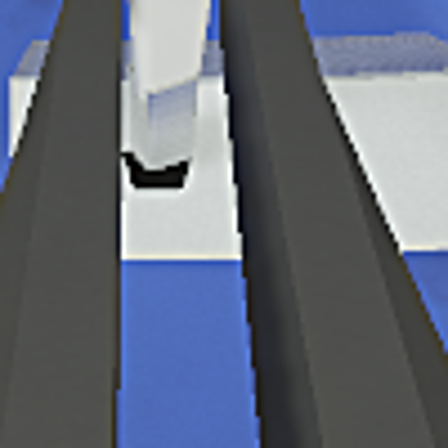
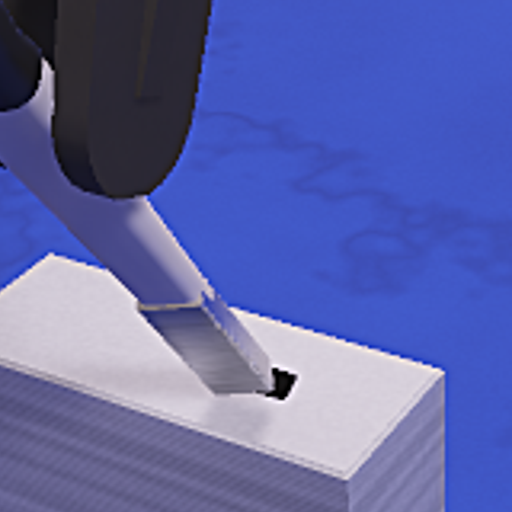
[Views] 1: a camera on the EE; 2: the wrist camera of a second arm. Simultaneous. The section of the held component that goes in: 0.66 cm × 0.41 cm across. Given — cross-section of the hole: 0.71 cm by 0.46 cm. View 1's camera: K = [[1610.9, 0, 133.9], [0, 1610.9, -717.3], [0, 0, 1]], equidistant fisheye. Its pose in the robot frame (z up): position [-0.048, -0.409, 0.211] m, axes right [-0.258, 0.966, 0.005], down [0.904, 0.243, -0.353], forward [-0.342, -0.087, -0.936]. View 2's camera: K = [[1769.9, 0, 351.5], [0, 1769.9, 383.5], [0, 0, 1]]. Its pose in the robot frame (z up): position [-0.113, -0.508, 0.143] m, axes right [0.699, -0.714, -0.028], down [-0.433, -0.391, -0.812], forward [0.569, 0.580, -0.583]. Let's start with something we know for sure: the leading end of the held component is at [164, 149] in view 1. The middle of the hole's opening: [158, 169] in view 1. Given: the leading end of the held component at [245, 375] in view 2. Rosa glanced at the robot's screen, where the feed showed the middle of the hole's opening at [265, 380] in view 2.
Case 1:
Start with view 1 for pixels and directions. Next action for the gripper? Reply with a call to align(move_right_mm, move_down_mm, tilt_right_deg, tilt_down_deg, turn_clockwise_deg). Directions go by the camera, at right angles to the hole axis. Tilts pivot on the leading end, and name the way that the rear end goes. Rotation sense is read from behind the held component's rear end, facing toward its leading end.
align(-0.6, 2.6, 0, 33, 21)
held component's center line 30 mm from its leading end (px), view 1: [169, 19]
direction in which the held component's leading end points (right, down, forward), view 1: [0.00, 0.81, 0.59]
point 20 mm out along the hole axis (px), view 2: [253, 209]
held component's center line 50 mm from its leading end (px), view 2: [19, 112]
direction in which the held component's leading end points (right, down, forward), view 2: [0.29, 0.39, 0.87]
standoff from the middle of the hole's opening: 2.0 mm
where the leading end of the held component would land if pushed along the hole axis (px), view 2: [246, 391]
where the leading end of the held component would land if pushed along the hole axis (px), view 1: [163, 146]
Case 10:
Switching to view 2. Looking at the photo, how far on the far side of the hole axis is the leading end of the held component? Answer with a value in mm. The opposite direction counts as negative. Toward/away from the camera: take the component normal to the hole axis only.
-1.8
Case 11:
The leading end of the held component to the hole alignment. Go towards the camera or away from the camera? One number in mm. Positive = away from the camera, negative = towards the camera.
1.8
